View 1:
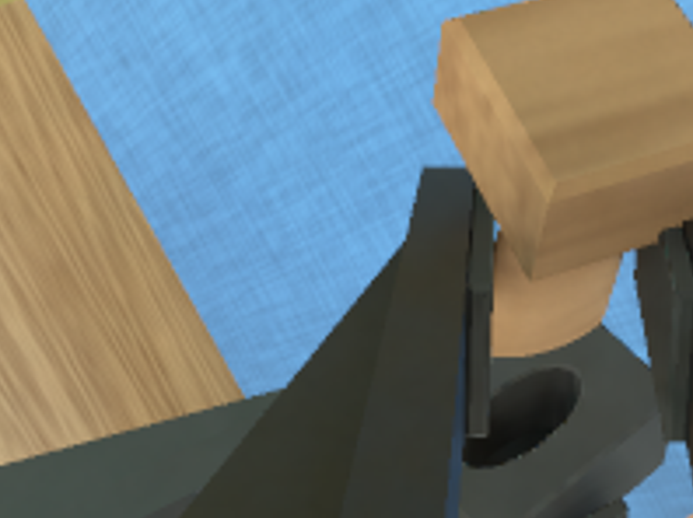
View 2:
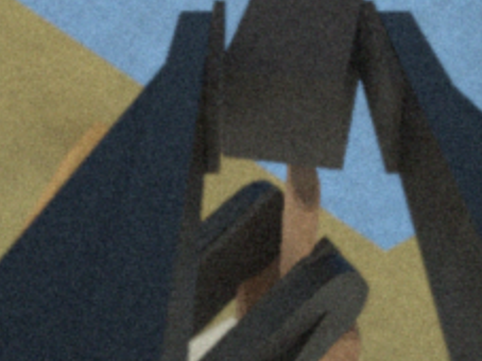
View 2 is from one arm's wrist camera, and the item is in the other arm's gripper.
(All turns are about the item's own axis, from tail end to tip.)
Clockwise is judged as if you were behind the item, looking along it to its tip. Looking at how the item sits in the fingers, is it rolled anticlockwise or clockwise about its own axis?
anticlockwise

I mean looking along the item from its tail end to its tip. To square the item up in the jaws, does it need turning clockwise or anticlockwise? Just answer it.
clockwise

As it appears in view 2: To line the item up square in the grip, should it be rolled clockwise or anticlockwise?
anticlockwise

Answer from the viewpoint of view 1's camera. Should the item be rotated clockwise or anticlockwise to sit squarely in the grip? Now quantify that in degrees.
clockwise, 26°
